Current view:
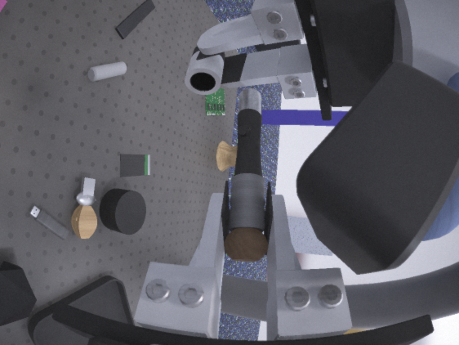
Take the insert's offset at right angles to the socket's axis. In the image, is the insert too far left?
No
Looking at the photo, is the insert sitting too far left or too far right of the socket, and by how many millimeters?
Too far right, 24 mm
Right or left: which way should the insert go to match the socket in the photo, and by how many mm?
Left, 24 mm
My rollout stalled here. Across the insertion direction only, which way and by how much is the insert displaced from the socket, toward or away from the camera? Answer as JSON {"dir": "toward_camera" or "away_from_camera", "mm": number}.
{"dir": "away_from_camera", "mm": 4}
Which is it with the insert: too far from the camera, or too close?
Too far from the camera, 4 mm.
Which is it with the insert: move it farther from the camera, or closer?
Move it closer to the camera, 4 mm.
